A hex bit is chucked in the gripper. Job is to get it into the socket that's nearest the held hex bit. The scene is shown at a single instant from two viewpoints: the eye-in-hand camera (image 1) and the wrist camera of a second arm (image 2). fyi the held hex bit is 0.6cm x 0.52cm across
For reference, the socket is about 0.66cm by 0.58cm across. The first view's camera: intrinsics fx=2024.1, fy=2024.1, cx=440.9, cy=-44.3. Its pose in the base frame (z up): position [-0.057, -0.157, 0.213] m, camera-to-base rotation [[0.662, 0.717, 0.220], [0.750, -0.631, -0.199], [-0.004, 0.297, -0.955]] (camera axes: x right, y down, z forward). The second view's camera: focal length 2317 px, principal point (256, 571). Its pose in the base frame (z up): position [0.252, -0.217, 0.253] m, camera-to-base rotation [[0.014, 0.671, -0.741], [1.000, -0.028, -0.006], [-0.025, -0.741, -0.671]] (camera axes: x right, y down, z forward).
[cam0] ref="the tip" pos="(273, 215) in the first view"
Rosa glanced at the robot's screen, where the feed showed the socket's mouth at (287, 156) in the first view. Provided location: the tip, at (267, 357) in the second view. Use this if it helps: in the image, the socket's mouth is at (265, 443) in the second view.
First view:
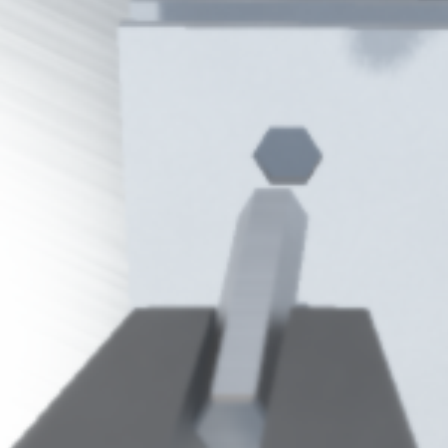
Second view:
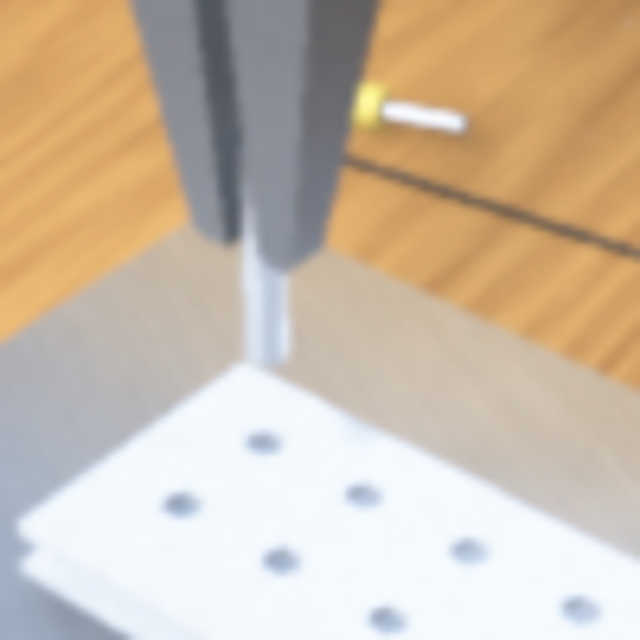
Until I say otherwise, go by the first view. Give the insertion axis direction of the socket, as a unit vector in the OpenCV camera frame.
[0.00, -0.30, 0.96]
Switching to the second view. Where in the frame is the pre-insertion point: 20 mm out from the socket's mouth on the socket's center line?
(261, 332)
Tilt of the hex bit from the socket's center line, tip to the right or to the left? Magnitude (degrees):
0.0 degrees
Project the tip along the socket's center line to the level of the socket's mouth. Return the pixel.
(269, 439)
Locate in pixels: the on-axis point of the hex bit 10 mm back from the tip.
(265, 299)
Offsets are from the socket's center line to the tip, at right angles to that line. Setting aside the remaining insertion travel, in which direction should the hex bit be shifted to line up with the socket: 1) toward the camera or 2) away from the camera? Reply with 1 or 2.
1
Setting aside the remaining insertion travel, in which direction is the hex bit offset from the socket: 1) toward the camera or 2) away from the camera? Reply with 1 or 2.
2
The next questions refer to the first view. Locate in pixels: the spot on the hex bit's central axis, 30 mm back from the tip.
(240, 393)
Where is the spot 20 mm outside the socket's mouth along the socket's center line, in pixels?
(269, 250)
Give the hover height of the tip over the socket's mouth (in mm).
15.1 mm
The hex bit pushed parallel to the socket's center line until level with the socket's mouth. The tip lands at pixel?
(287, 146)
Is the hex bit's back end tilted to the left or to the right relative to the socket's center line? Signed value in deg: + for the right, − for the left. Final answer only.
0.3
